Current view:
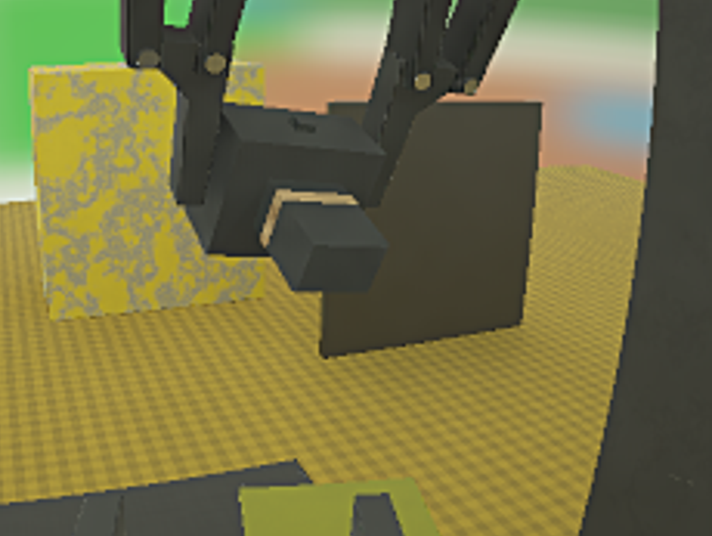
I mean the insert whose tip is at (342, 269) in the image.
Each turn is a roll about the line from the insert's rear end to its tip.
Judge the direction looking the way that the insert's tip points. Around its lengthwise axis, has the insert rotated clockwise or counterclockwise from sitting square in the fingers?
Counterclockwise
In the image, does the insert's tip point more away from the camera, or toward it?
Toward
